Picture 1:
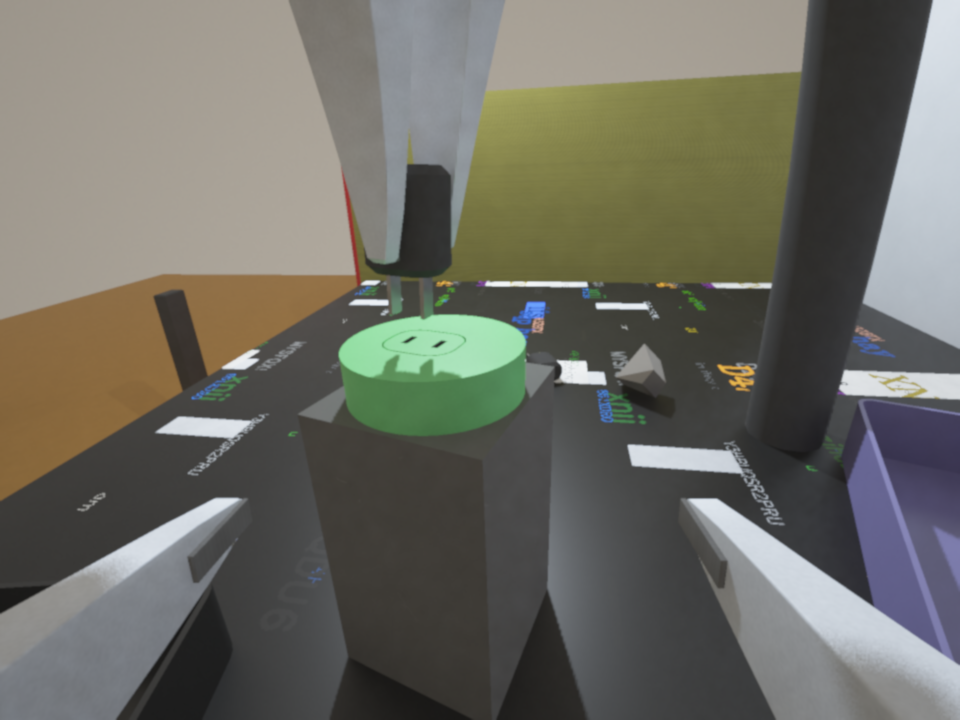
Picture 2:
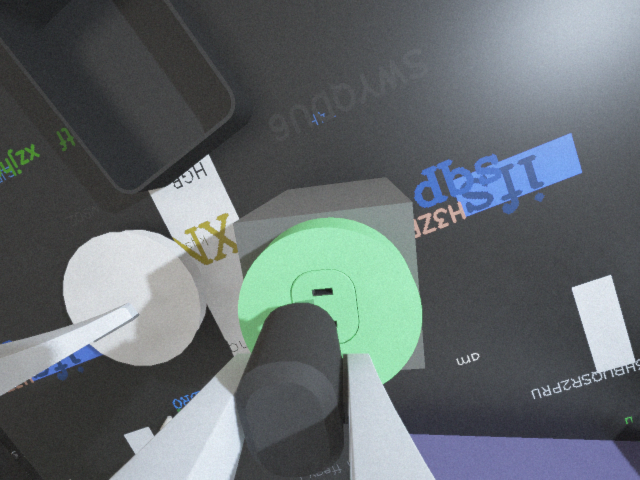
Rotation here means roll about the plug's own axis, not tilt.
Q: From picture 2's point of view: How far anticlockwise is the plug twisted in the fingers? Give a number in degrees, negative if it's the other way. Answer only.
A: 8
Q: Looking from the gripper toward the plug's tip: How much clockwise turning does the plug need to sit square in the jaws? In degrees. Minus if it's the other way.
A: 8
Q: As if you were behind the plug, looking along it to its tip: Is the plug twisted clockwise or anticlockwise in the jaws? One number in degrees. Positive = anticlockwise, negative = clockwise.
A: 8
